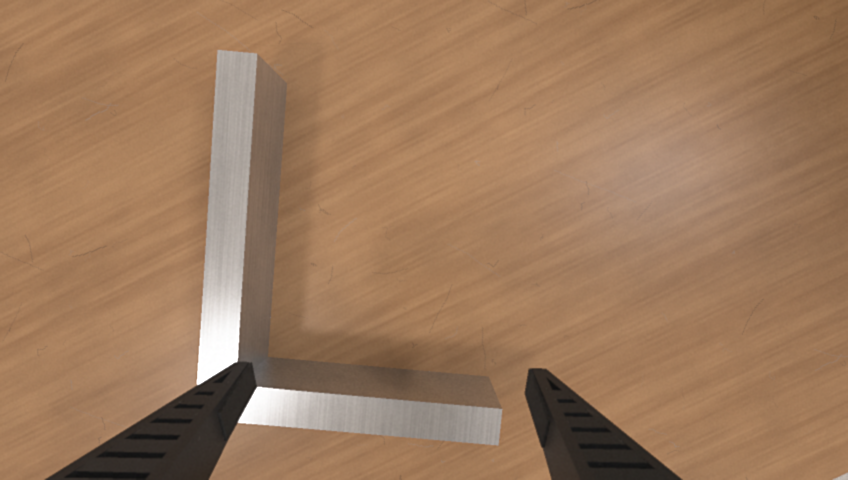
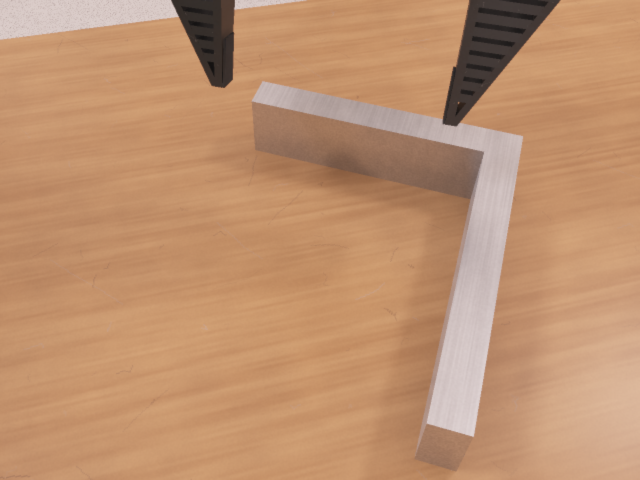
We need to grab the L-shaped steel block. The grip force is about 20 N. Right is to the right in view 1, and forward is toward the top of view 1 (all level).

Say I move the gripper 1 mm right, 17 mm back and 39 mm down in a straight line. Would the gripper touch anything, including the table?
Yes.
